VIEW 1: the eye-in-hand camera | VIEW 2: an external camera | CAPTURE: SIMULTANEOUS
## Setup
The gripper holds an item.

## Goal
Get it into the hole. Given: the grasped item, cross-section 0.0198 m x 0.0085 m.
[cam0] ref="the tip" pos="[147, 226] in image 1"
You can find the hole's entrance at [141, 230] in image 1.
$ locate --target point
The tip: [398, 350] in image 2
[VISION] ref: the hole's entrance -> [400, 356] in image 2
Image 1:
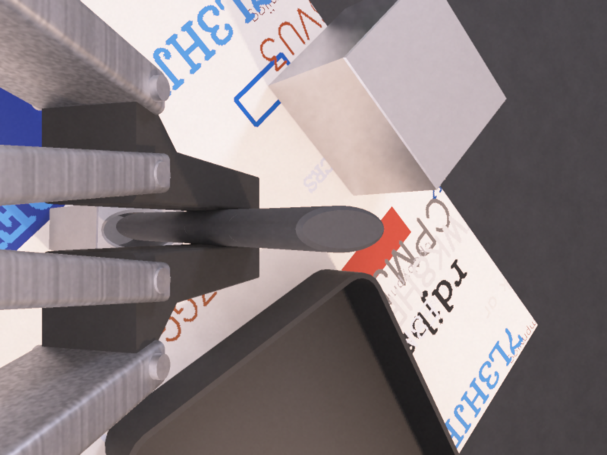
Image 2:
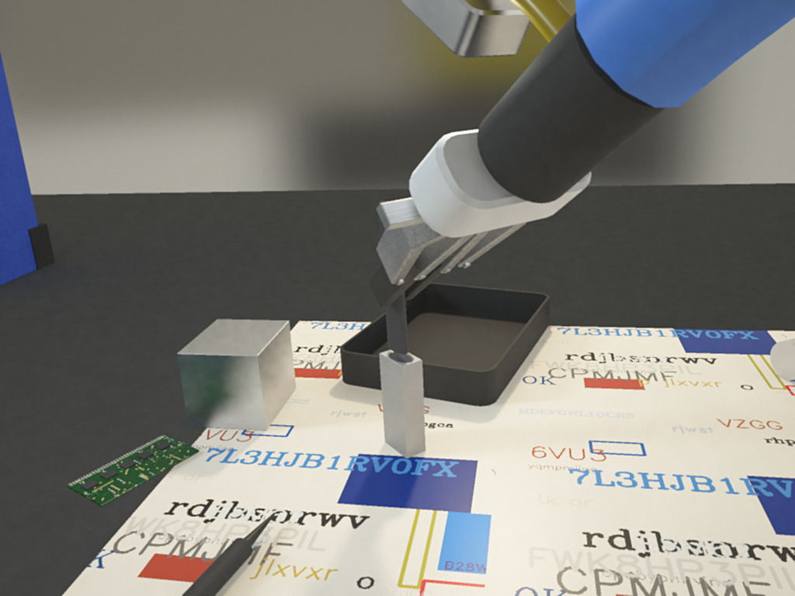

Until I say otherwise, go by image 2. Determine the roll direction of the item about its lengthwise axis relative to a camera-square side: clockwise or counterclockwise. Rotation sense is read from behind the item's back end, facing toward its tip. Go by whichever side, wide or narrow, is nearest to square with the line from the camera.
counterclockwise
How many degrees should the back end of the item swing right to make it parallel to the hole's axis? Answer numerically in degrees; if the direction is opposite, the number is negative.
1
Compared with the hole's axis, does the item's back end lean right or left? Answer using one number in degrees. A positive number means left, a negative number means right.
1
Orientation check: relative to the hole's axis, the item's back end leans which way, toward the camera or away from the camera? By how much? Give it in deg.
away, 1 degree
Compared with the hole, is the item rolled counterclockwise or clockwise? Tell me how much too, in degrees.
counterclockwise, 1 degree
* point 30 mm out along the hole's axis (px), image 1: [178, 231]
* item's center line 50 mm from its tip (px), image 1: [223, 227]
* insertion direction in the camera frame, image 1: [-0.53, 0.00, 0.85]
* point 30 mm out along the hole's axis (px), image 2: [398, 313]
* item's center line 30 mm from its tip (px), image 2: [395, 307]
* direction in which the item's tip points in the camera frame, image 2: [0.06, 0.95, 0.30]
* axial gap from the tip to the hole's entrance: 4.4 mm
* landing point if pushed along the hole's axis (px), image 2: [398, 356]
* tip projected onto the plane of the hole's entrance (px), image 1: [142, 226]
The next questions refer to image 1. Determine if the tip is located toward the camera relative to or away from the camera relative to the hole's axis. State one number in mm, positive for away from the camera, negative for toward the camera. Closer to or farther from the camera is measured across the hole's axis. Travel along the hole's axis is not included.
0.4
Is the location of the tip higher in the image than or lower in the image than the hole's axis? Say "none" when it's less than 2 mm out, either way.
none
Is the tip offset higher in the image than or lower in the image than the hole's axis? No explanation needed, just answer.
higher
